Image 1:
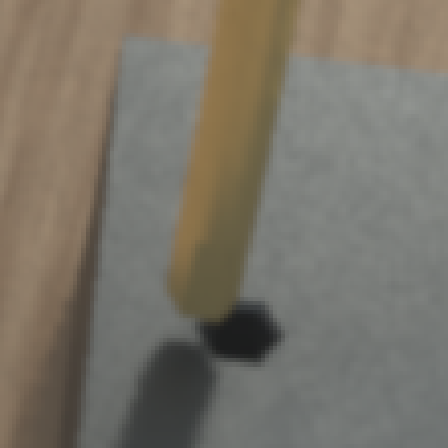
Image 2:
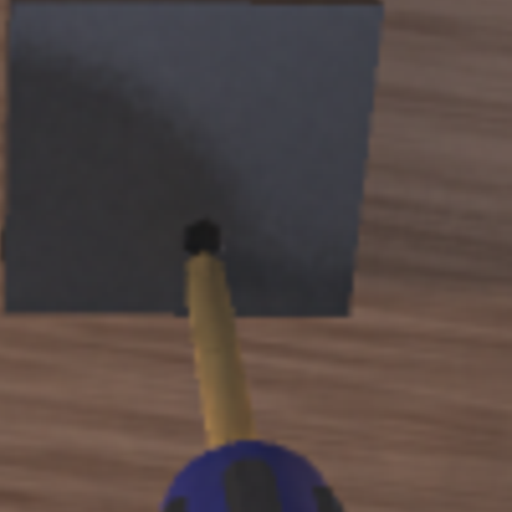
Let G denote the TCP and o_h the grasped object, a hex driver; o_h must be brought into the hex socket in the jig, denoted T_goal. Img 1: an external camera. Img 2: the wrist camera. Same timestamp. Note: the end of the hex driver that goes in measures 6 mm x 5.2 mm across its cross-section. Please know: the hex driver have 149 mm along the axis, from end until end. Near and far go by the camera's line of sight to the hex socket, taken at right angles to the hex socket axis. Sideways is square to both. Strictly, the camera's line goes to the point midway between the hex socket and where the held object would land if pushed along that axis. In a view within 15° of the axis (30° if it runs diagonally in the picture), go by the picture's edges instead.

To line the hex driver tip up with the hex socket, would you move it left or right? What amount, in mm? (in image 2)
Right, 1.6 mm

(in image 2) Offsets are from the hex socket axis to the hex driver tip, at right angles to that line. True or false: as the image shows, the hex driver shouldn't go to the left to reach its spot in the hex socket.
True

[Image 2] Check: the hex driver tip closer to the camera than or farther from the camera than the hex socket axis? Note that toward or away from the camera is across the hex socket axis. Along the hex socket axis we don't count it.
Farther

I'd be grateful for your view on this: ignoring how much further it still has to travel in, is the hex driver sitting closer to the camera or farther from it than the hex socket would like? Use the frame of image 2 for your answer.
farther
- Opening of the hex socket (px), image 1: (239, 331)
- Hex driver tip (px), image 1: (202, 296)
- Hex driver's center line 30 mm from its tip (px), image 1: (250, 49)
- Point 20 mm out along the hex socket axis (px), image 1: (275, 182)
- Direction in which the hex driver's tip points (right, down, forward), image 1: [0.05, 0.61, 0.79]
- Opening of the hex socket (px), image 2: (204, 241)
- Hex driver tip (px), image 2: (203, 271)
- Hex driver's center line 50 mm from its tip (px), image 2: (225, 398)
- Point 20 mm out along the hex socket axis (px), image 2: (219, 282)
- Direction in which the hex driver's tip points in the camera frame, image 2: [0.07, -0.48, 0.88]
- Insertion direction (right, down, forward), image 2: [0.02, -0.46, 0.89]
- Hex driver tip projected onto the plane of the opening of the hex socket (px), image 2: (201, 263)
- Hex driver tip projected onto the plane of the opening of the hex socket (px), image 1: (195, 323)

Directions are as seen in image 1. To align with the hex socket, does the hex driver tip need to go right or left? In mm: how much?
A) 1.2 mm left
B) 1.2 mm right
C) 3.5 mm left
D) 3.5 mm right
D

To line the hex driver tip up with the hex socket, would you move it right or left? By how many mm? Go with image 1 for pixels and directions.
Right, 3.5 mm
